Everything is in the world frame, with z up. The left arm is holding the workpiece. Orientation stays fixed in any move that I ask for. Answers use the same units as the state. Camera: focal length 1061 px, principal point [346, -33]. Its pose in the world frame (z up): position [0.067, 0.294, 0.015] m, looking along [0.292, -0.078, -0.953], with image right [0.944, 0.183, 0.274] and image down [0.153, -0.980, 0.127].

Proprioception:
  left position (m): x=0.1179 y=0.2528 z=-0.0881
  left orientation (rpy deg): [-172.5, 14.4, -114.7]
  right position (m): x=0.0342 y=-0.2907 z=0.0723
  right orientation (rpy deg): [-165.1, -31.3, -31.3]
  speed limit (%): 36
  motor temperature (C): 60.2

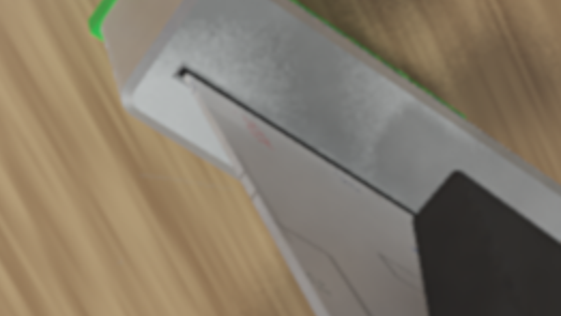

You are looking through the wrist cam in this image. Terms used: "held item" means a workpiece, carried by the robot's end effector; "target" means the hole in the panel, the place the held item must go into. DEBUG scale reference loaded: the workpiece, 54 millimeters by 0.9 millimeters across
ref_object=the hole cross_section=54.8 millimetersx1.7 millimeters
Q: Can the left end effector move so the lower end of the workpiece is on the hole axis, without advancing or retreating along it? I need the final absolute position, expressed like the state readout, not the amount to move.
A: x=0.1179 y=0.2527 z=-0.0881
